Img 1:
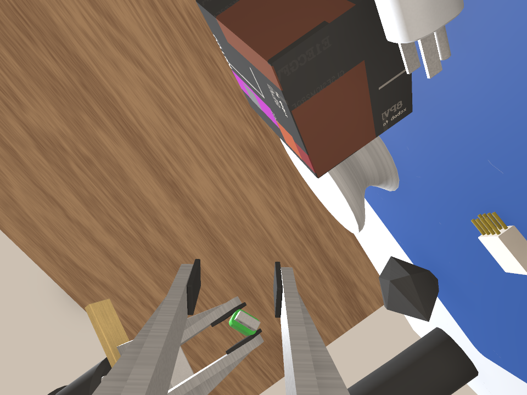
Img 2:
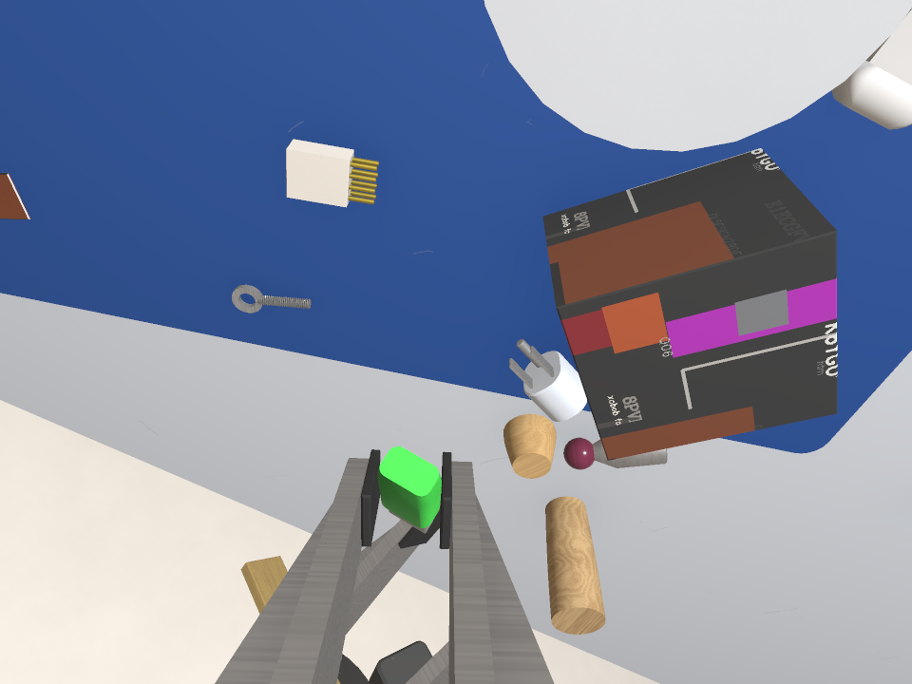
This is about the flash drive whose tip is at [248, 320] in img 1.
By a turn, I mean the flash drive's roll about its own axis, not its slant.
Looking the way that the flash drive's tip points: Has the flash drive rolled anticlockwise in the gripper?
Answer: no
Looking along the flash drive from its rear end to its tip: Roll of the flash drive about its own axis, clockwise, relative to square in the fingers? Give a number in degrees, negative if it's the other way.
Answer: 29
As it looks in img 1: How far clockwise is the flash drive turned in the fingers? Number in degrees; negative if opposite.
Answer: -29
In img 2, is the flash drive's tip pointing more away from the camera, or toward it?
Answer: away
